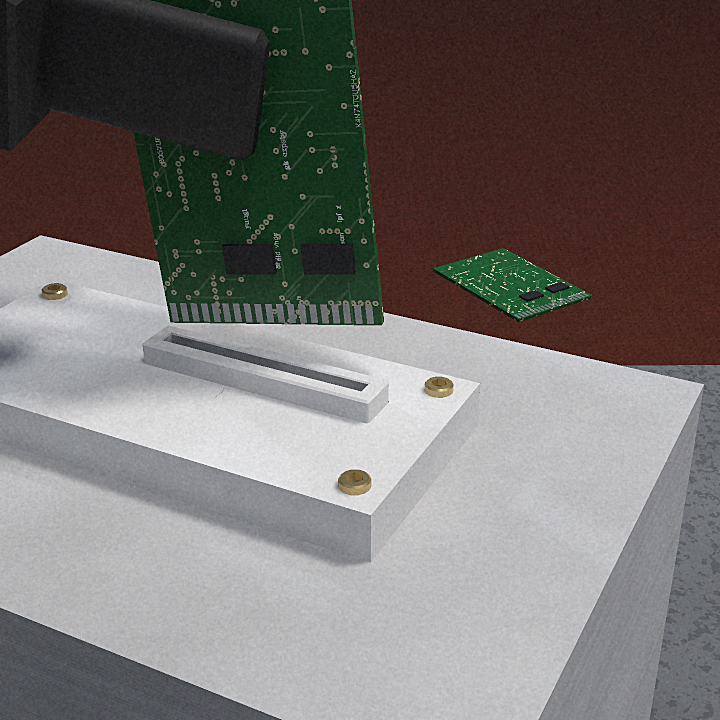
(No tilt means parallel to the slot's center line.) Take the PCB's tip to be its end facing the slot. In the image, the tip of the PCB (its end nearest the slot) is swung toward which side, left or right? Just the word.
right
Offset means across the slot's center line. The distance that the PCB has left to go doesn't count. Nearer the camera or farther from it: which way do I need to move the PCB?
Nearer the camera.
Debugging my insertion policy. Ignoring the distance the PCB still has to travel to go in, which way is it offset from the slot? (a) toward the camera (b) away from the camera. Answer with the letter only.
b
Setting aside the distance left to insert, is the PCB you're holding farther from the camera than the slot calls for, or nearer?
Farther
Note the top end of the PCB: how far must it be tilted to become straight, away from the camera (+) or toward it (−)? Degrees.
-2.6°
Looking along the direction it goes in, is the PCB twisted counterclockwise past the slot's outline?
Yes.
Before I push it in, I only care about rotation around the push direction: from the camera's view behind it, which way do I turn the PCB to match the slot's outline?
Clockwise
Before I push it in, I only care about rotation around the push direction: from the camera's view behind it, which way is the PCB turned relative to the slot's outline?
Counterclockwise
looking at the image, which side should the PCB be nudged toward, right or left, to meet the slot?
left
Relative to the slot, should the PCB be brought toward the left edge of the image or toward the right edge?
It should be brought toward the left edge.
